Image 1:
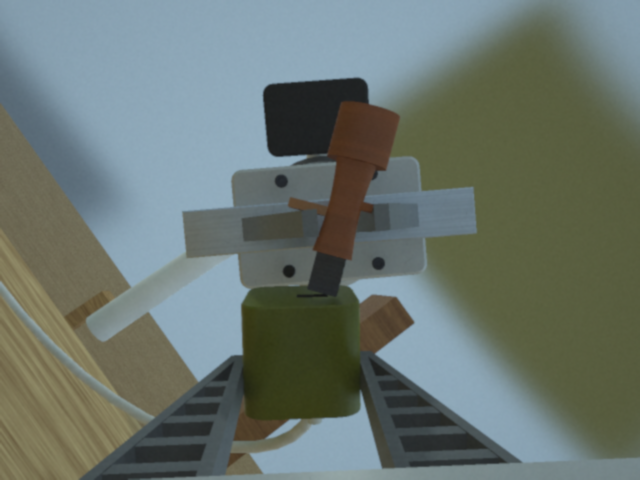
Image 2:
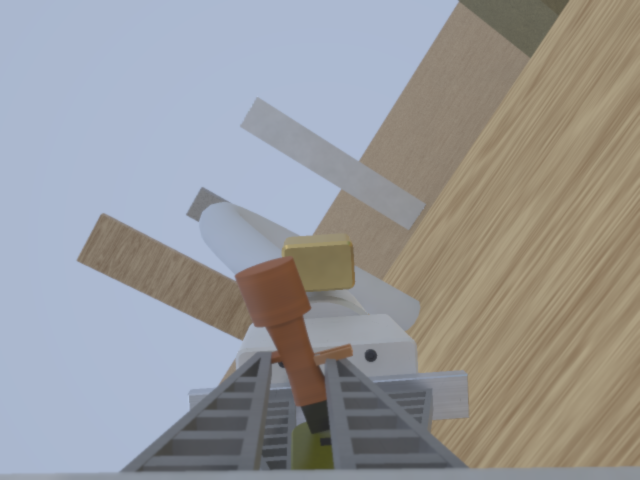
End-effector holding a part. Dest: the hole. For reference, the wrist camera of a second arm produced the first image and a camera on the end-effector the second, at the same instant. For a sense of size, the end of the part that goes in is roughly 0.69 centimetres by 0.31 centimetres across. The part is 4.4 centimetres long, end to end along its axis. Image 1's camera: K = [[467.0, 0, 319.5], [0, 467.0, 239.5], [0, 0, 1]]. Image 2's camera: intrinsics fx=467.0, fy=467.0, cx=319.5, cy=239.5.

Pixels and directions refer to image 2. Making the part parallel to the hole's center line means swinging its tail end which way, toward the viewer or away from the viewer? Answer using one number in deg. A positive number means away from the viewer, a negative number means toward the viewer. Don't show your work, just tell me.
7
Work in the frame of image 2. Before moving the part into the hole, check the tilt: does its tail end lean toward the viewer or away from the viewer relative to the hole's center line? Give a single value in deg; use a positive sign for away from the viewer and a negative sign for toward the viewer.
-7
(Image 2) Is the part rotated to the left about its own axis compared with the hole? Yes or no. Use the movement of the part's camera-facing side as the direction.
yes
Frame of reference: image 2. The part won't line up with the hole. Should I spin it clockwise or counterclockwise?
Spin it 9° counterclockwise.
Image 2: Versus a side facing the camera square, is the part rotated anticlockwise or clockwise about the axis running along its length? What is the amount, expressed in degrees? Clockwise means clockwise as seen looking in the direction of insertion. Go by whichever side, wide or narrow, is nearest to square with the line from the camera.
17° clockwise
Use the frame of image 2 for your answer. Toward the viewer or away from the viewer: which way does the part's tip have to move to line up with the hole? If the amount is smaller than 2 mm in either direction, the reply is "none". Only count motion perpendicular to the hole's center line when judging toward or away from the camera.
toward
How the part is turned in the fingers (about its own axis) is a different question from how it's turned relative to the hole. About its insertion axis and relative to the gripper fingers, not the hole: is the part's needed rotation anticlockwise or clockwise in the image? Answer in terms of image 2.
anticlockwise
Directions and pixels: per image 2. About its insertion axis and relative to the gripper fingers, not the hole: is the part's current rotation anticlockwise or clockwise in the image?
clockwise
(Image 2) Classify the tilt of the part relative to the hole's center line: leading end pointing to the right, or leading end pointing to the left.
right
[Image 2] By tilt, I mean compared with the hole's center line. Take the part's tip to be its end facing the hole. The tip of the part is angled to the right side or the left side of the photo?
It is angled to the right side.
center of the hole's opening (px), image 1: [312, 295]
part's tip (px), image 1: [322, 293]
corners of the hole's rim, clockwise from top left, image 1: [296, 294], [327, 293], [328, 296], [296, 297]
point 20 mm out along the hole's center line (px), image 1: [310, 212]
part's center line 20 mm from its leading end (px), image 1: [344, 209]
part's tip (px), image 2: [325, 427]
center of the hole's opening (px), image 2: [335, 440]
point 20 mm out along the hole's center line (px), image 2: [331, 360]
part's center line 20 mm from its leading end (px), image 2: [298, 357]
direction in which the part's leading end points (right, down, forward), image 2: [0.32, 0.92, 0.23]
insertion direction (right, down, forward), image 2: [0.05, 0.99, 0.11]
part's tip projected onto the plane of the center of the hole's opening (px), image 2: [325, 432]
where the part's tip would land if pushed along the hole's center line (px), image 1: [322, 299]
